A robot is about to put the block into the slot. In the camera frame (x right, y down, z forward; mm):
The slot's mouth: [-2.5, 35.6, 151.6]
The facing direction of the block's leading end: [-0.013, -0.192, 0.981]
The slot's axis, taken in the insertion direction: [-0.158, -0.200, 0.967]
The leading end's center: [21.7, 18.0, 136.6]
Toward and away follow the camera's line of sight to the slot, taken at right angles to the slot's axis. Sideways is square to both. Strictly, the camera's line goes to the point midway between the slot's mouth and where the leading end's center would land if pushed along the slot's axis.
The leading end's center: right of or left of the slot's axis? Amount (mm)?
right, 29.3 mm
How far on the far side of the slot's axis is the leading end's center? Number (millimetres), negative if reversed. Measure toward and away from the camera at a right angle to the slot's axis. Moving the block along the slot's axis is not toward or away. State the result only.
-6.9
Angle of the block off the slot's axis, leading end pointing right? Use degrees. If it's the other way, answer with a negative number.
7.0
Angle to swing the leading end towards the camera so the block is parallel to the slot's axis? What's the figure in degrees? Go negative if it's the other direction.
4.6
